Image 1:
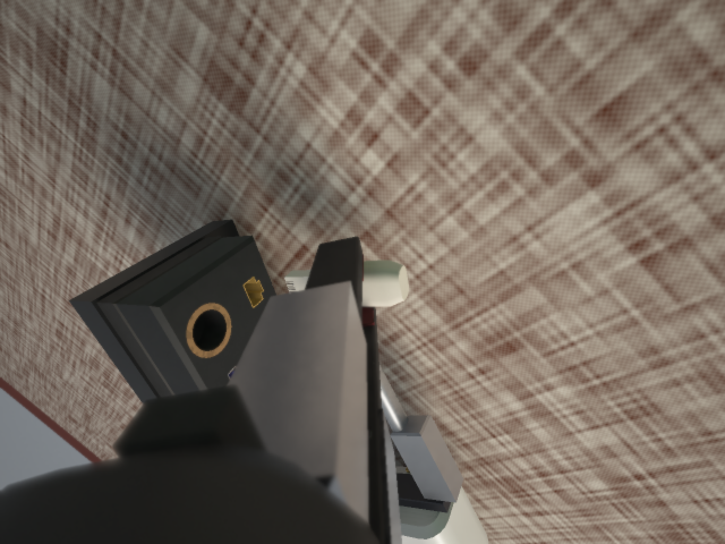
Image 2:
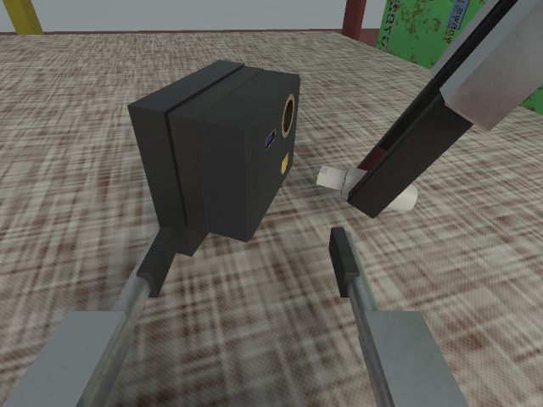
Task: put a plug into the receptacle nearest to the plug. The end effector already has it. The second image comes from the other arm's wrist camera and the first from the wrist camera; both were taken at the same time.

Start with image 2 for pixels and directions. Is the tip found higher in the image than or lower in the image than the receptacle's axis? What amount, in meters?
lower, 0.002 m

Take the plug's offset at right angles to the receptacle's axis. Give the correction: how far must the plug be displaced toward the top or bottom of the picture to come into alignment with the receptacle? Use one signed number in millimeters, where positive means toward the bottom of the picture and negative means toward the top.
-2 mm

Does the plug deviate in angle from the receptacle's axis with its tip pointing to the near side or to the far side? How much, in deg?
near side, 2°

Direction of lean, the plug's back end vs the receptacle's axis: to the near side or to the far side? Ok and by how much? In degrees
far side, 2°

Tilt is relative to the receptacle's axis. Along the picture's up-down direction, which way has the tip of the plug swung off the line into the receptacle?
Upward

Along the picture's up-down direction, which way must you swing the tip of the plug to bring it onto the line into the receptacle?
Downward

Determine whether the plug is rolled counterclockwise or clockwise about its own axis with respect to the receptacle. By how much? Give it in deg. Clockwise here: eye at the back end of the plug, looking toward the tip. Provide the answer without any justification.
clockwise, 3°

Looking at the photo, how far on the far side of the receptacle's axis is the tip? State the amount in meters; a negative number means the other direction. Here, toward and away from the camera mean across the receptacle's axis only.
+0.004

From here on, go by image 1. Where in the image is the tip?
(291, 285)

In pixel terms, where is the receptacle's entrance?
(253, 292)

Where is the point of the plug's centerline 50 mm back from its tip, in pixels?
(395, 283)

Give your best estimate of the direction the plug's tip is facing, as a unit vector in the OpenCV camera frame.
[-0.91, 0.03, 0.41]

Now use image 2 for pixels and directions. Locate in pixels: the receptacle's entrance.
(284, 163)

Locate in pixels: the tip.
(318, 174)

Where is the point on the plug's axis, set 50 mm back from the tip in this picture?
(406, 197)

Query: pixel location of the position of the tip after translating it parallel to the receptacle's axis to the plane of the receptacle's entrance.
(285, 167)

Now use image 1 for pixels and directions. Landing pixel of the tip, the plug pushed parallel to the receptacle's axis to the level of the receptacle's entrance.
(256, 284)
